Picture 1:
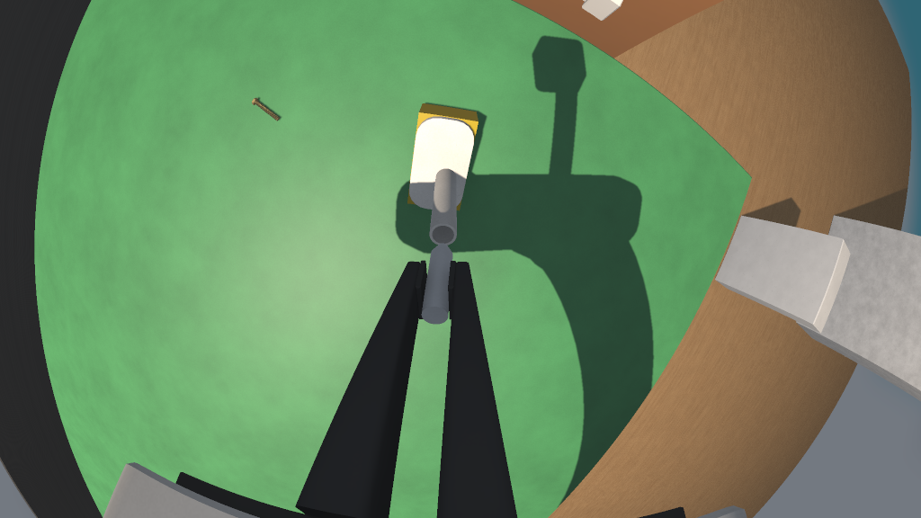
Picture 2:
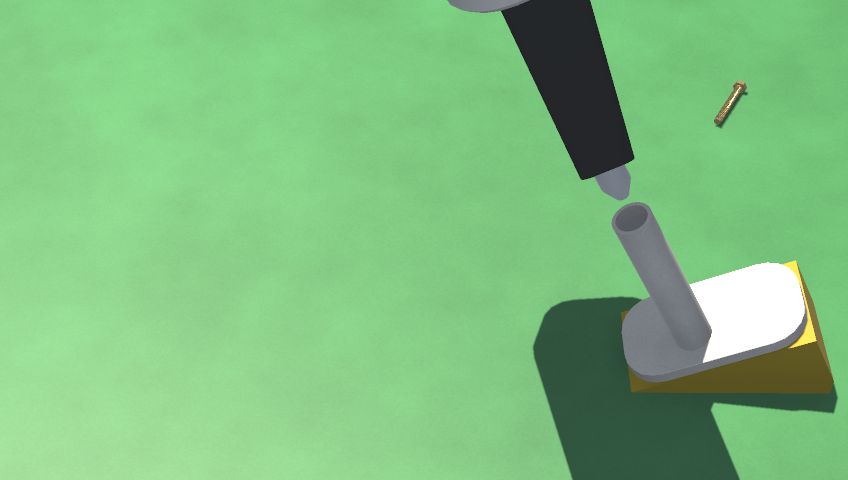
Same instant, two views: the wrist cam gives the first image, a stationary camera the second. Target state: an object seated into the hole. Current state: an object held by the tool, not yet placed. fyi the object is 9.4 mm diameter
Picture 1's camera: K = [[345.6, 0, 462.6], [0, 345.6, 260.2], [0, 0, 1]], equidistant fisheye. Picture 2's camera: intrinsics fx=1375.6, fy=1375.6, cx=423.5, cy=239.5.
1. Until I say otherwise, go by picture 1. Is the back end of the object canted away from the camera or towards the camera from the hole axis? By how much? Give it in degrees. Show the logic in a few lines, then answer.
If it were straight, the object would be seen about 37° from end-on
It's seen about 37° from end-on
Its back end leans 37 - 37 = 0°
So: 0 degrees
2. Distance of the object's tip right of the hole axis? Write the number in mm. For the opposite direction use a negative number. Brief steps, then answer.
Tip at (442, 247), hole at (443, 234)
Gap along the axis ≈ 10.5 mm
Pushed straight in, it lands at (443, 233)
Its miss has a component of 0.3 px right
Scale that way ≈ 2.17 px/mm
Offset = 0.3 / 2.17 = 0.1 mm
So: 0.1
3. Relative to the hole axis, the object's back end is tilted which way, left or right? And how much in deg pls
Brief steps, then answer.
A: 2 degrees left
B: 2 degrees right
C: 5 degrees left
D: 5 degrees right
Tip at (442, 247)
30 mm back along its center line: (437, 296)
If it were straight, that would be at (440, 296)
The difference has a component of 3.5 px left
At about 2.71 px/mm, that's 3.5 / 2.71 = 1.3 mm
Its back end leans asin(1.3 / 30) = 2° that way, so its tip points right
So: A
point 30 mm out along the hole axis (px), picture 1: (441, 278)
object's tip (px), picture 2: (622, 195)
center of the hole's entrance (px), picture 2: (631, 218)
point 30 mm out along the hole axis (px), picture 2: (596, 151)
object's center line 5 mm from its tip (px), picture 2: (616, 183)
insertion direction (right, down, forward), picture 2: [0.43, 0.62, 0.65]
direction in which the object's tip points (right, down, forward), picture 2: [0.44, 0.65, 0.62]
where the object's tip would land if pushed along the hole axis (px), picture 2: (634, 217)
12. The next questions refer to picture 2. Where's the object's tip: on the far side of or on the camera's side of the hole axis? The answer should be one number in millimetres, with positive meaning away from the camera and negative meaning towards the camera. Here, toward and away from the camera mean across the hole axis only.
-0.2
